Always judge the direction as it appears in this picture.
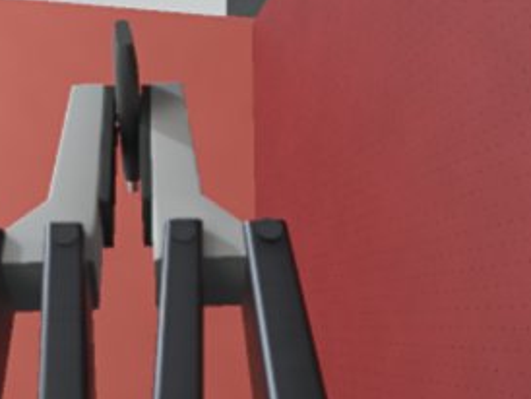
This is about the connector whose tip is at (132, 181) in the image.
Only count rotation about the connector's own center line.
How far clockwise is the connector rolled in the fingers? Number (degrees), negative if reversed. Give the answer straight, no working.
-6
